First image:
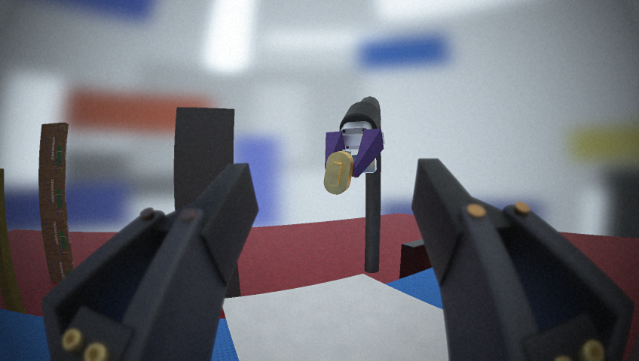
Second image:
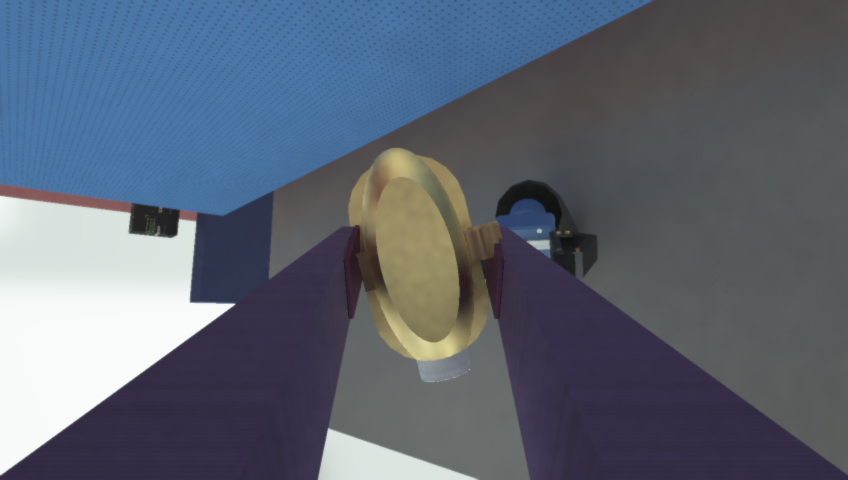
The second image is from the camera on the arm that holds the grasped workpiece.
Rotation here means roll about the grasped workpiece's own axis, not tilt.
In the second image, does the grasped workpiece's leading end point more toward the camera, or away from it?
Away
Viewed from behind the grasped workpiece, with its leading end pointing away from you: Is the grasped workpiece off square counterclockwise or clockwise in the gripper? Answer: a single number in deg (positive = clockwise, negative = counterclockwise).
-14
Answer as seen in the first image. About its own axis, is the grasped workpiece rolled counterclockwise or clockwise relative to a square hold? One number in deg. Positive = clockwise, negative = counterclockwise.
14
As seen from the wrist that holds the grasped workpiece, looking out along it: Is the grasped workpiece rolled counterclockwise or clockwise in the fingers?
Counterclockwise
